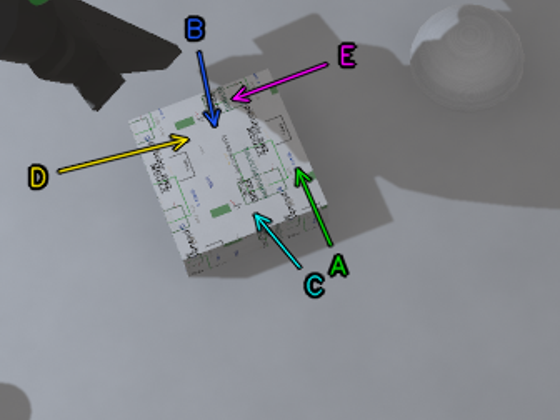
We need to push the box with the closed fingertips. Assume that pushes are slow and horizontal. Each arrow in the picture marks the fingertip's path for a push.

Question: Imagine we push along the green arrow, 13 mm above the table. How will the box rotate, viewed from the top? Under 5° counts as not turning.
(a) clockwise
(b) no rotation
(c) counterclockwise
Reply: c
